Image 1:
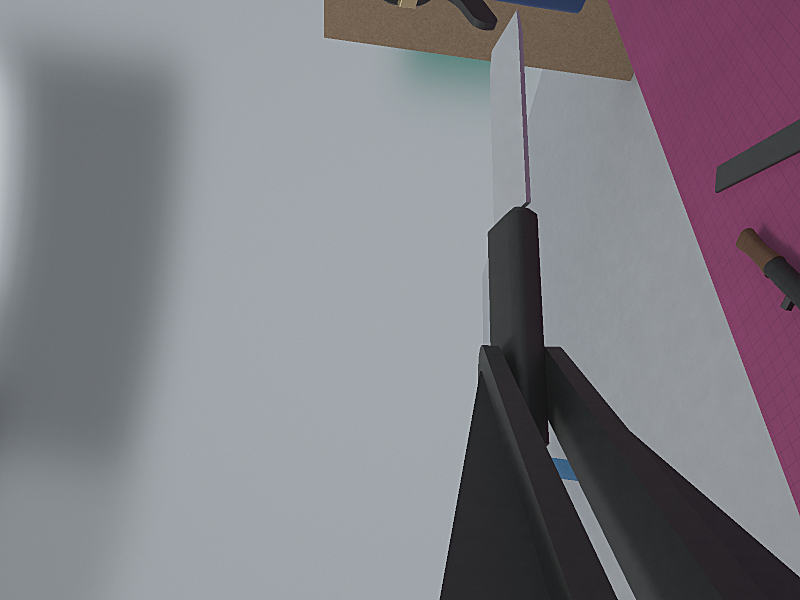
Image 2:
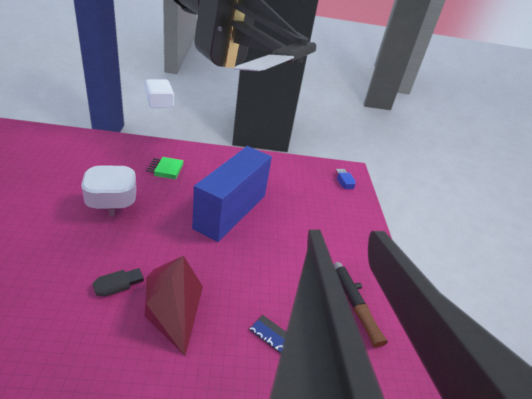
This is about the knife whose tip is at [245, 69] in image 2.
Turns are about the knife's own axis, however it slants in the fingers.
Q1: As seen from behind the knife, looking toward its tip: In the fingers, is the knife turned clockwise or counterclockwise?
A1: Clockwise
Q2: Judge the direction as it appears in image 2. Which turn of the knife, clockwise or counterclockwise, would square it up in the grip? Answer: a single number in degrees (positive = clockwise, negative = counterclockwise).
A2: +15.4
